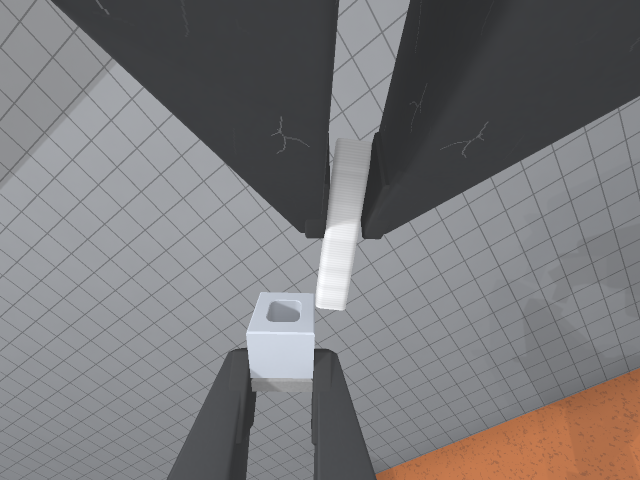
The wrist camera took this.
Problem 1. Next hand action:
Tilt the held peg's back end 5° left and 8° closer to the camera, pivoting on its tip. Move the held peg 13.0 mm left. Then push it straight in.
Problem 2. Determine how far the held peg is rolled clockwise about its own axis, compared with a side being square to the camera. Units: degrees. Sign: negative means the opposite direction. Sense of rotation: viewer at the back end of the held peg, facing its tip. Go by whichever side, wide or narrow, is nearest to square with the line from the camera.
-8
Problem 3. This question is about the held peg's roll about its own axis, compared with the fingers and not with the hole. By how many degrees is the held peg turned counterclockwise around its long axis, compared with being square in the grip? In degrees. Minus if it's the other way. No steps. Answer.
0
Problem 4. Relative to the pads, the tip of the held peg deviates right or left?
Left
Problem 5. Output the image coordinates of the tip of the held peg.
(329, 301)
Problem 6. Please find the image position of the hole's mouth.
(284, 310)
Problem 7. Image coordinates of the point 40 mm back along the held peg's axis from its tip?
(352, 154)
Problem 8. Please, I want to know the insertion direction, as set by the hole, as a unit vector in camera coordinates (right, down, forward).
[-0.04, 0.92, 0.40]
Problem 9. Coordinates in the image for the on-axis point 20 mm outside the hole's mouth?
(283, 247)
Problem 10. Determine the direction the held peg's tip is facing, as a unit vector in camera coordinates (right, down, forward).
[-0.12, 0.96, 0.25]
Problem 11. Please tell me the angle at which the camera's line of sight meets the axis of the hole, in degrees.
50°
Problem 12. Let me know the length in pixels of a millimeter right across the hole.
3.5
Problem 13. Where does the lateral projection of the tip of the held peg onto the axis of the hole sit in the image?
(284, 300)
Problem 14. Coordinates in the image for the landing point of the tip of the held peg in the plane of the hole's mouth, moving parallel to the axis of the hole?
(329, 310)
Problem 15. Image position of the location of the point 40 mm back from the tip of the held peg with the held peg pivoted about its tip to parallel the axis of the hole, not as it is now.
(340, 152)
